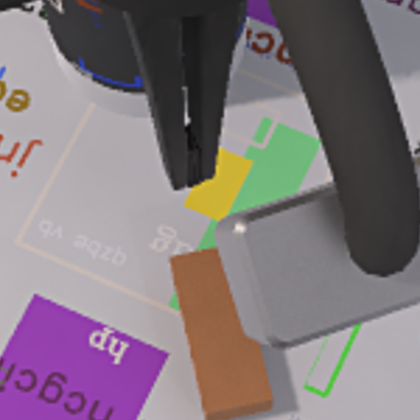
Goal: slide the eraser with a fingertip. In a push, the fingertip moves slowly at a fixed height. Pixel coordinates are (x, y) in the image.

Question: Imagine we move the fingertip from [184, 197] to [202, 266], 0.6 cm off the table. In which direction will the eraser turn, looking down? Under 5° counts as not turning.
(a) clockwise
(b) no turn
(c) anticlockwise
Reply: b
